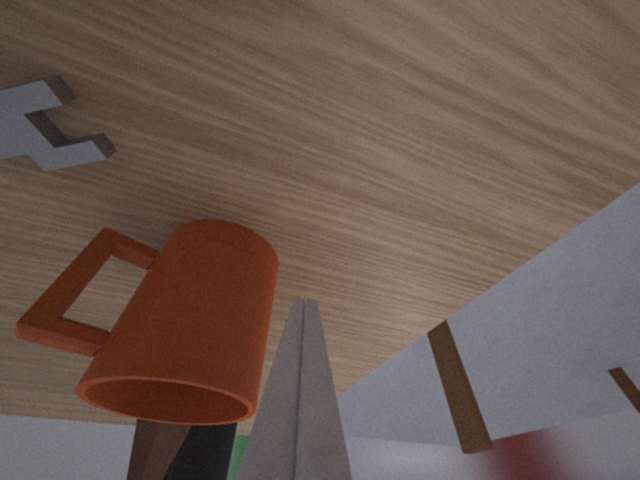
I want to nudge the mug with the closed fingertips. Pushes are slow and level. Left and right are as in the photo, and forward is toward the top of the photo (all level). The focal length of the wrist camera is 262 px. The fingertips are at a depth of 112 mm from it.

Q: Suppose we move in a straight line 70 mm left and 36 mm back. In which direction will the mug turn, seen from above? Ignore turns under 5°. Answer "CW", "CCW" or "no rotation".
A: no rotation
